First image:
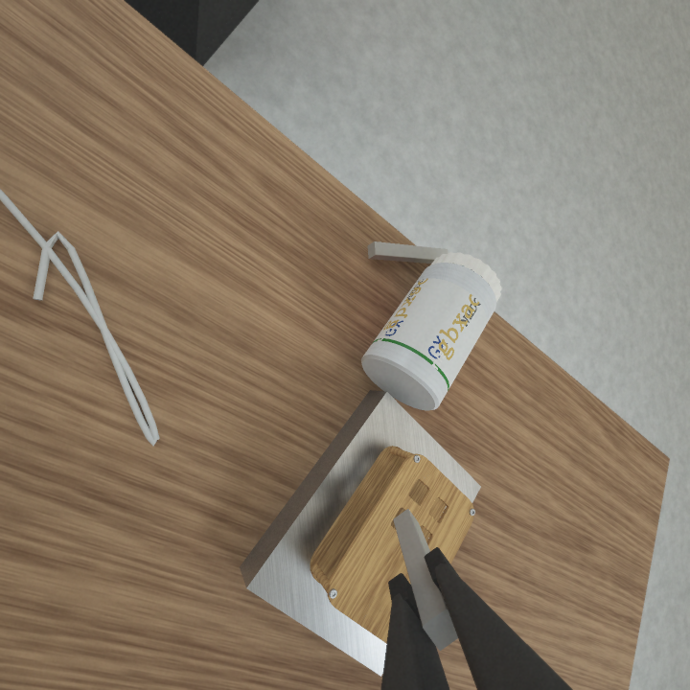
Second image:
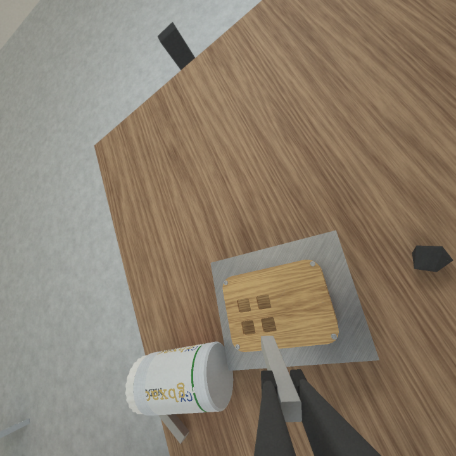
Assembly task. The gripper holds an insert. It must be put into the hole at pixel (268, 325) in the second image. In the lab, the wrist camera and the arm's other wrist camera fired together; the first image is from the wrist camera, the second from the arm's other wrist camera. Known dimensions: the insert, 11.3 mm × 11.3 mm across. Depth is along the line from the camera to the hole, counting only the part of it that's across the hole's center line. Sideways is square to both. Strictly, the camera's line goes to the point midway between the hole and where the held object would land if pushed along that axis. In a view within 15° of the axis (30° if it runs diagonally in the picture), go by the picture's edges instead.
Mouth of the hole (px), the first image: (402, 521)
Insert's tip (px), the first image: (406, 521)
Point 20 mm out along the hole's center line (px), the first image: (422, 534)
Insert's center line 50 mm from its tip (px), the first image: (425, 579)
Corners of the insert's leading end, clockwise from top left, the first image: (392, 519), (408, 508), (419, 524), (403, 535)
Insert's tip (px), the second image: (267, 342)
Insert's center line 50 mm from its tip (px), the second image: (280, 378)
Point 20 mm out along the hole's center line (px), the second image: (263, 329)
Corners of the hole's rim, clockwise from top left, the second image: (260, 318), (273, 317), (276, 331), (263, 332)
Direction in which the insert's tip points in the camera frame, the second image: [0.00, 0.00, 1.00]
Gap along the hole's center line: 16.3 mm
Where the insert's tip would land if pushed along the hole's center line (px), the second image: (271, 337)
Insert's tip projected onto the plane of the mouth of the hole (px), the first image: (390, 511)
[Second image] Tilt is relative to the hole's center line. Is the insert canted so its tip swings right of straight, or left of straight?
Left
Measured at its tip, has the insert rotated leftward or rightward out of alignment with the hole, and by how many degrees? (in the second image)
Leftward, 23°
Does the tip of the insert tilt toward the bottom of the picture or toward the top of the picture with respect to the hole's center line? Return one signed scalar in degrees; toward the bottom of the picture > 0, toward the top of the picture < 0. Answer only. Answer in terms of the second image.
-11
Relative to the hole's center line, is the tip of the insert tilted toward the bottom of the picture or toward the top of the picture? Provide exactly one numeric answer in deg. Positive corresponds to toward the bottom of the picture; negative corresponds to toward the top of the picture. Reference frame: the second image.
-11
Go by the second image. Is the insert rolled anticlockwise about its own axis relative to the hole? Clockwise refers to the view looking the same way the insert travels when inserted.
No
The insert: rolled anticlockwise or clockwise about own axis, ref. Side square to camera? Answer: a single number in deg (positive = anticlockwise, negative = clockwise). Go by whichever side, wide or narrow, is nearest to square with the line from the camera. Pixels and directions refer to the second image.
-17
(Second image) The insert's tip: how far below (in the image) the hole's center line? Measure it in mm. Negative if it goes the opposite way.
11.1
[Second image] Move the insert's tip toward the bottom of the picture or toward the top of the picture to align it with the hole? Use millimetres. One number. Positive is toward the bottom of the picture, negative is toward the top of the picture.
-11.1
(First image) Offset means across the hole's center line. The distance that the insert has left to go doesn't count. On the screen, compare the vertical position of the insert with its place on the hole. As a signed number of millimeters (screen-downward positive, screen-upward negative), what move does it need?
+1.0 mm
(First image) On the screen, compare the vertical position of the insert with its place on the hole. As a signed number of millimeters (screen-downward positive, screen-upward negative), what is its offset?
-1.0 mm
